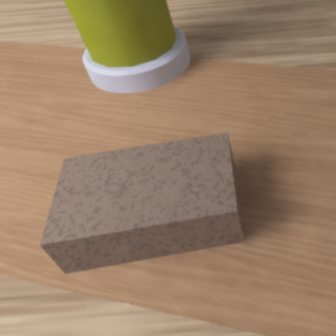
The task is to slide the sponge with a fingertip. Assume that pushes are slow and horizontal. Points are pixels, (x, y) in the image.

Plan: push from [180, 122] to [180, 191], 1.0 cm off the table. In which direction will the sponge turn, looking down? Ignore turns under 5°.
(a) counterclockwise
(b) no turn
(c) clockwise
c

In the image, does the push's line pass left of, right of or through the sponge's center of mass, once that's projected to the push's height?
Right of it

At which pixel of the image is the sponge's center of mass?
[151, 198]

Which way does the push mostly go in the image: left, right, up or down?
down
